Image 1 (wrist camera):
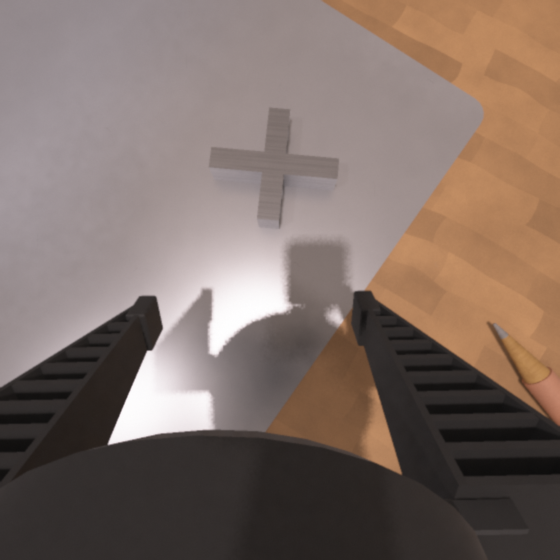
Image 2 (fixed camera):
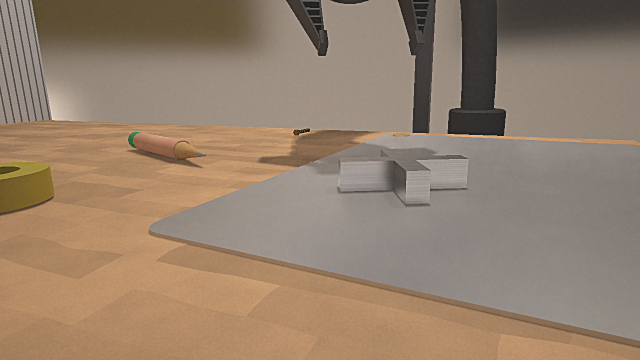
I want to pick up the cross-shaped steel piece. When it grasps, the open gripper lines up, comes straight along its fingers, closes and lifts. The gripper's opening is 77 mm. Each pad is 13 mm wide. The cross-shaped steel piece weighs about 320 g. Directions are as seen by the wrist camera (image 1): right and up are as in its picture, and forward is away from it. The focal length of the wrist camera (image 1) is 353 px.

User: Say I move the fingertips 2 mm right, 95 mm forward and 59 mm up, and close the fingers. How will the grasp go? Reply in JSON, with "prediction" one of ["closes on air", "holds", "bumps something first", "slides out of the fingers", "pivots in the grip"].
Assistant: {"prediction": "holds"}

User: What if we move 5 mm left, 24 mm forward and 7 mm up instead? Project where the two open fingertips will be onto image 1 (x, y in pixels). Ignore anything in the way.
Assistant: (166, 292) and (330, 289)

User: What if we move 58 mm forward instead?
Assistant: (194, 303) and (331, 300)
